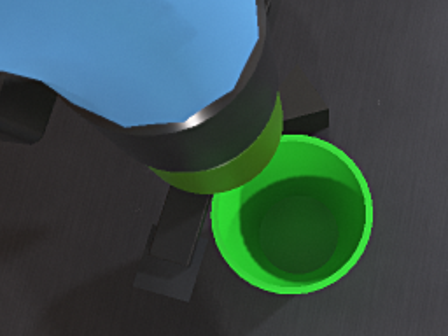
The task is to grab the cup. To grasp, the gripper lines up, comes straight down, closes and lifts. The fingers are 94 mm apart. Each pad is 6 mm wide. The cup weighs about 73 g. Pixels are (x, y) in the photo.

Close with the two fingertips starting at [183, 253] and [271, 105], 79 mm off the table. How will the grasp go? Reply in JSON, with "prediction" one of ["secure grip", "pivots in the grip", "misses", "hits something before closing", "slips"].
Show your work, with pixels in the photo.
Way in: clear.
The fingers overlap it by 15 mm from their tips.
They meet a corner or a slope.
That's too steep for friction to hold.
Answer: {"prediction": "slips"}
